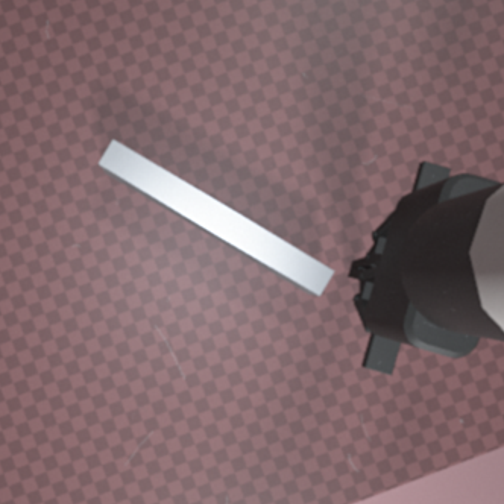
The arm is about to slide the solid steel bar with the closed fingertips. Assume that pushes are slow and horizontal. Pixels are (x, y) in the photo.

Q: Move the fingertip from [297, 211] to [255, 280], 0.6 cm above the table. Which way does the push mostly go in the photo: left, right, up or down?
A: down

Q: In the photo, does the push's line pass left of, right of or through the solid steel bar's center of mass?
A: Right of it

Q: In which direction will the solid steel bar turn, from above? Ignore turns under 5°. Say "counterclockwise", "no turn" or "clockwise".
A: clockwise
